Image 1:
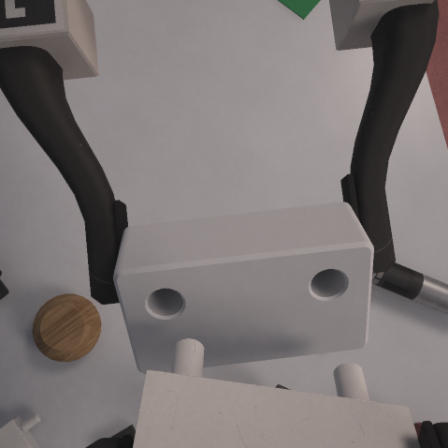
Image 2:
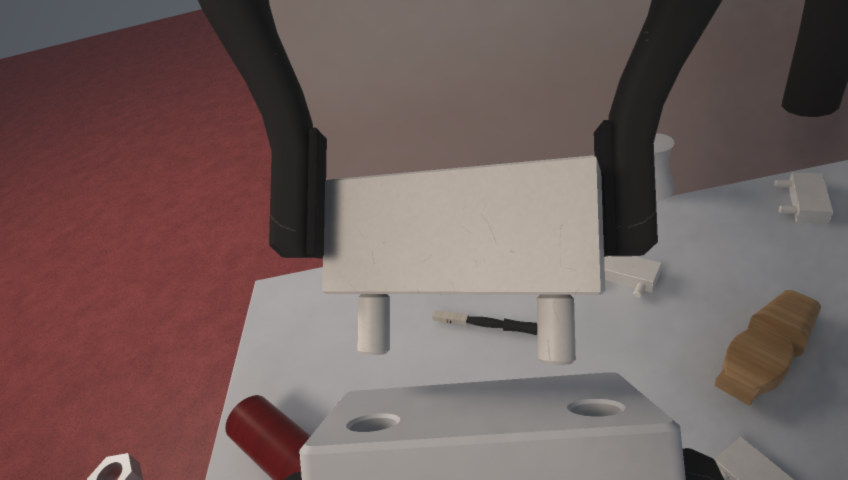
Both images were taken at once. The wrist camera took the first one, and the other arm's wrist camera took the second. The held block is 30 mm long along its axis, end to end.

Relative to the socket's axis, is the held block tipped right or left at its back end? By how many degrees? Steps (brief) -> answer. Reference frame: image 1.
Leading end at (269, 358)
10 mm back along its center line: (273, 404)
If it were straight, that would be at (277, 401)
The difference has a component of 5.0 px left
At about 5.69 px/mm, that's 5.0 / 5.69 = 0.9 mm
Its back end leans asin(0.9 / 10) = 5° that way, so its leading end points right
=> 5° left

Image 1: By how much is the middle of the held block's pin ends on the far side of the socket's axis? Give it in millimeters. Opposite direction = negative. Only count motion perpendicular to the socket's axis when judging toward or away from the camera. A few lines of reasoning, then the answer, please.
Image 1: leading end at (269, 358), socket at (247, 294)
Image 2: leading end at (459, 357), socket at (482, 414)
Let g be the gap along the axis, d the offset away from image 1's camera, and s the offset to the right in image 1
s ≈ 2.3 mm
In image 1 it looks 12.7 mm out along the axis: 0.64 g + 0.77 d - 0.01 s = 12.7
In image 2 it looks 9.1 mm out along the axis: 0.95 g + 0.31 d - 0.02 s = 9.1
Solving: g = 5.8 mm, d = 11.7 mm
=> +11.7

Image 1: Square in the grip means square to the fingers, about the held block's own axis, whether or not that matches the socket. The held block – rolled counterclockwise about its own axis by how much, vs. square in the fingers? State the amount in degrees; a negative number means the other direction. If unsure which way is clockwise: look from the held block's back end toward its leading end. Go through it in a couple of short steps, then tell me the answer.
Across its leading end, its midline runs from (175, 344) to (360, 371)
Square in the fingers, that would run from (175, 363) to (366, 353)
So it's rolled about 17° clockwise
=> -17

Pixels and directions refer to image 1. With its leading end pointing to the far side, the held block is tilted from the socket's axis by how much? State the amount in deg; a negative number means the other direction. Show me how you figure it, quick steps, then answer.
Leading end at (269, 358)
10 mm back along its center line: (273, 404)
If it were straight, that would be at (277, 401)
The difference has a component of 2.9 px to the far side
At about 3.79 px/mm, that's 2.9 / 3.79 = 0.8 mm
Its back end leans asin(0.8 / 10) = 5° that way, so its leading end points to the near side
=> -5

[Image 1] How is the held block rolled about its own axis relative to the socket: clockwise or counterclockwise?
Clockwise

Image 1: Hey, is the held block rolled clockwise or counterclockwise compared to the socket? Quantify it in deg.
17° clockwise

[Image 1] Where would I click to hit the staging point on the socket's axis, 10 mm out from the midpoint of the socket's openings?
(252, 331)

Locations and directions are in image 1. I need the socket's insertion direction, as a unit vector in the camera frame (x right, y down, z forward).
[-0.08, -0.51, 0.86]

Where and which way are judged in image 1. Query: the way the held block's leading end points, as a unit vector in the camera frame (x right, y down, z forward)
[0.00, -0.58, 0.81]

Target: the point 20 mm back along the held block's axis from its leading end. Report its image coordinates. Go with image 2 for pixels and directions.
(458, 236)

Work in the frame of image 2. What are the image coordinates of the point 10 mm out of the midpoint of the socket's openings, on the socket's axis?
(476, 344)

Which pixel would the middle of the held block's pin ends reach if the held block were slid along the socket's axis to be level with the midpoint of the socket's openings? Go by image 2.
(462, 393)

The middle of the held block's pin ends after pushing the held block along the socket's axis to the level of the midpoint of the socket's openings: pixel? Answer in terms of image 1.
(266, 336)

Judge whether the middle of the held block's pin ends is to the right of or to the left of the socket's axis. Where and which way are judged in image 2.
Left

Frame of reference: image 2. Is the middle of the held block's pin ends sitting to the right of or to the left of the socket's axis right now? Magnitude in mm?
2.8 mm left
